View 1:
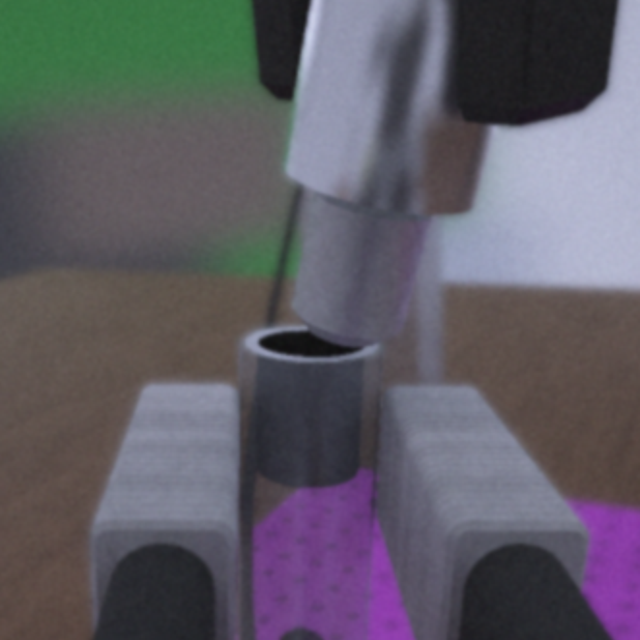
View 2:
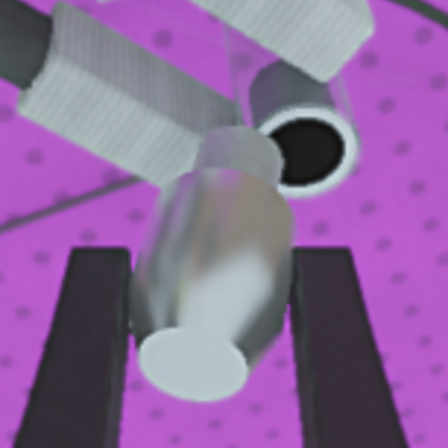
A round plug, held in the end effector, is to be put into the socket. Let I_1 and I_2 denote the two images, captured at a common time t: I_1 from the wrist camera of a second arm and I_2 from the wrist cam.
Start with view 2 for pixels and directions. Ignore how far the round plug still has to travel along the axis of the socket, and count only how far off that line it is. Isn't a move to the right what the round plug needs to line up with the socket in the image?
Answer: Yes
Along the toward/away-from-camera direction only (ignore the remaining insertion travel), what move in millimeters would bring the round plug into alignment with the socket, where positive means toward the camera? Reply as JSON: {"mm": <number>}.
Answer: {"mm": -4.7}
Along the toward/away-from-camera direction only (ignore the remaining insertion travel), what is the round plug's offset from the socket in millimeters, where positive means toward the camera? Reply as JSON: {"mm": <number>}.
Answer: {"mm": 4.7}
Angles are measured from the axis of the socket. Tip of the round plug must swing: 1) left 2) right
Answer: 1
